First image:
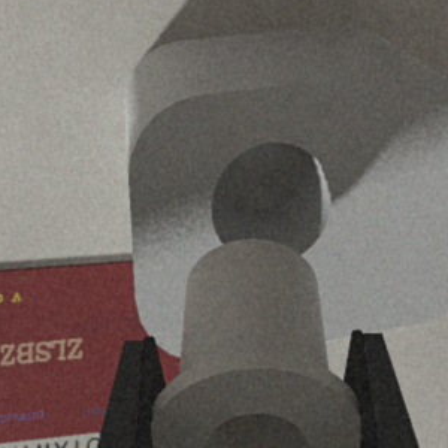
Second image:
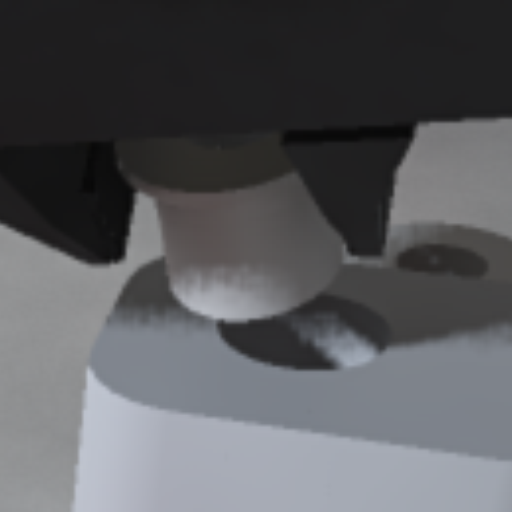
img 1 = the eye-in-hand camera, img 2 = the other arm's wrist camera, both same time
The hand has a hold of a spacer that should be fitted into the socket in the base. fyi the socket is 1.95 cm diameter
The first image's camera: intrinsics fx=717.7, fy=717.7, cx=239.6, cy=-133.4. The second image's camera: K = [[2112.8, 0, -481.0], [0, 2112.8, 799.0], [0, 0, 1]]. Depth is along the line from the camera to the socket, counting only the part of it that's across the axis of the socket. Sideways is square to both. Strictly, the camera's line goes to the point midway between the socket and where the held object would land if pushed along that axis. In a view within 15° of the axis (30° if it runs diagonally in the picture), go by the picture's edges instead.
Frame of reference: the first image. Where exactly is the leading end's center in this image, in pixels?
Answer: x=251, y=291
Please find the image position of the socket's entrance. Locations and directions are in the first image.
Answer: x=272, y=204
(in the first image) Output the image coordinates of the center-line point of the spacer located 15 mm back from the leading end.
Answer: x=255, y=399
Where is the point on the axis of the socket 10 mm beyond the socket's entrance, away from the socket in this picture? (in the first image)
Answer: x=287, y=236
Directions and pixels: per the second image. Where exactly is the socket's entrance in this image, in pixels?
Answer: x=303, y=329
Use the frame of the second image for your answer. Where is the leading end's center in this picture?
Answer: x=255, y=261
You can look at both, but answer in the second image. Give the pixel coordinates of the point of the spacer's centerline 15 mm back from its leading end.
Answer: x=241, y=155
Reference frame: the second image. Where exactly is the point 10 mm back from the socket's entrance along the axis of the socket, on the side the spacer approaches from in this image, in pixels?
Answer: x=317, y=250
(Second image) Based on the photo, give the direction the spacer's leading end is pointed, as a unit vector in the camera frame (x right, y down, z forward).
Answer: [0.36, 0.58, 0.74]
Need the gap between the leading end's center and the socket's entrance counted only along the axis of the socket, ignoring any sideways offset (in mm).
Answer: 10.9 mm
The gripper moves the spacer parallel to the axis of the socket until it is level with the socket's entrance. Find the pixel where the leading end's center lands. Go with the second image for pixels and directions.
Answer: x=241, y=348
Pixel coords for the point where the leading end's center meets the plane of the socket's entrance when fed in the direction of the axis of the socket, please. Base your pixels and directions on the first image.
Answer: x=238, y=250
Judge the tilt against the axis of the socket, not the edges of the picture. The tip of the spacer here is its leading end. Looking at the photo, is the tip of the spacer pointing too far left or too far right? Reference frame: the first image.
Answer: It's pointing too far right.
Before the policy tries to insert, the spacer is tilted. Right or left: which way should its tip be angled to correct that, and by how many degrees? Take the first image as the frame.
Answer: Left, 15 degrees
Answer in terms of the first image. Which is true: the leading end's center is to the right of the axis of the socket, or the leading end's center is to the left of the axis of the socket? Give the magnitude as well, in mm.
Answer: left, 7.5 mm
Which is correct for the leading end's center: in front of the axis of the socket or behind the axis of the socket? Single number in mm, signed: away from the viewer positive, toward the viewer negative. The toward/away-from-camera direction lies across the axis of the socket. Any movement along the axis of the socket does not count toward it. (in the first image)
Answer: +4.5
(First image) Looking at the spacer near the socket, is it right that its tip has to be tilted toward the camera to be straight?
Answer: No
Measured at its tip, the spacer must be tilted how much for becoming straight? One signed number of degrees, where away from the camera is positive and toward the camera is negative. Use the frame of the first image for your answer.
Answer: +14°
